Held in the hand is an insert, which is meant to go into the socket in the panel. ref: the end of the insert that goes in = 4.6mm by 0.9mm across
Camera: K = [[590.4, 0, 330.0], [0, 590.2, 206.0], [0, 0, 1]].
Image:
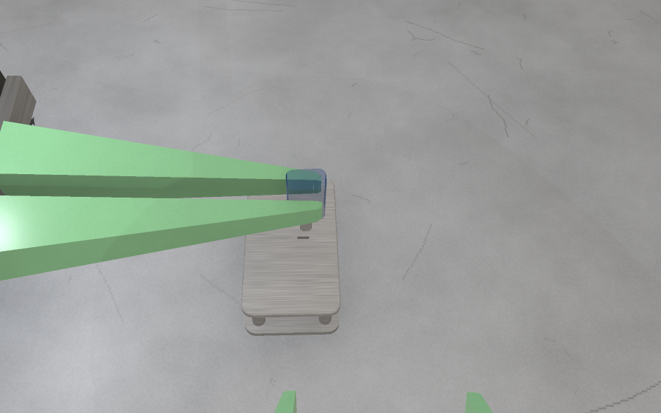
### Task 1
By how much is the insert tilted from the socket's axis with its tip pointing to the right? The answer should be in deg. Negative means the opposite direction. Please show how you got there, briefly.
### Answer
Tip at [305, 230]
30 mm back along its center line: [306, 190]
If it were straight, that would be at [305, 182]
The difference has a component of 0.5 px to the right
At about 2.83 px/mm, that's 0.5 / 2.83 = 0.2 mm
Its back end leans asin(0.2 / 30) = 0° that way
Final answer: 0

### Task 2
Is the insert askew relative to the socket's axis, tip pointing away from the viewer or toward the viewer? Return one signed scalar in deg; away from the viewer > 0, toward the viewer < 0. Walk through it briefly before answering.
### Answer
If it were straight, the insert would be seen about 35° from end-on
It's seen about 28° from end-on
Its back end leans 35 - 28 = 7° toward the viewer, so its tip points away from the viewer
Final answer: 7
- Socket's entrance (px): [303, 237]
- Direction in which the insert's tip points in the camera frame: [-0.04, 0.51, 0.86]
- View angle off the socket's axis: 34°
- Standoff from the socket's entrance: 4.6 mm
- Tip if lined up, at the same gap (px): [303, 231]
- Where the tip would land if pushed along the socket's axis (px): [306, 237]
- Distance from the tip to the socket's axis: 1.1 mm
